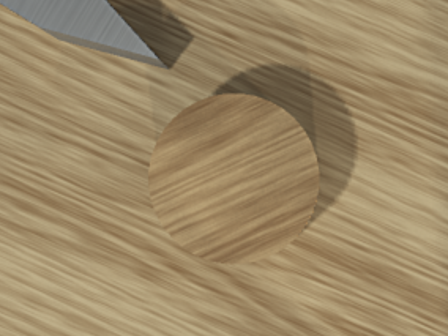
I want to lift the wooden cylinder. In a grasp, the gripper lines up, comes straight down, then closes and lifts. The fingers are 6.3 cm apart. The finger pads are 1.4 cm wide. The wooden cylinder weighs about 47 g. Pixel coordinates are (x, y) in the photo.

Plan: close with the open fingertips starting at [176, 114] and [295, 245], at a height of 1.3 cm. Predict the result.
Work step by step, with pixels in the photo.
Way in: clear.
The fingers overlap it by 1.7 cm from their tips.
Width at the pads: 5.7 cm
Once gripped, the pads press on it head-on.
Weight: about 47 g
Center of mass: [237, 180], 0.0 cm horizontally from the middle of where it's gripped
The pads can hold that.
Answer: It's held firmly, and lifts cleanly.
